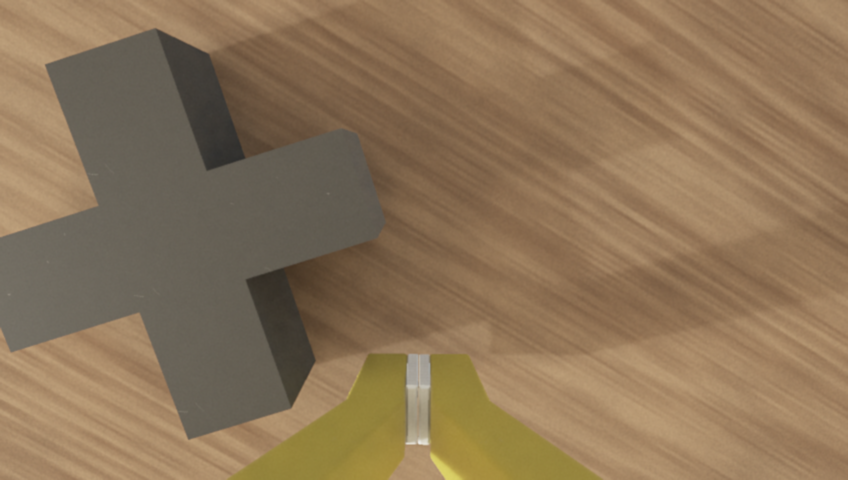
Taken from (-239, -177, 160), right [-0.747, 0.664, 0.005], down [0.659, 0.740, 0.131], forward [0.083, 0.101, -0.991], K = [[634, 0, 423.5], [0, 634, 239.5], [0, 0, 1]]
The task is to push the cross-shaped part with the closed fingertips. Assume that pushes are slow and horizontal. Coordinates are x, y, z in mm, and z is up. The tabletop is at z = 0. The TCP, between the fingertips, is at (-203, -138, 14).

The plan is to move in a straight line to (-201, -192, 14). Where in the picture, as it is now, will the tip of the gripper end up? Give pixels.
(256, 218)

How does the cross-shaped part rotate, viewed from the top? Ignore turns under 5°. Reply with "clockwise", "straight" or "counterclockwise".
counterclockwise
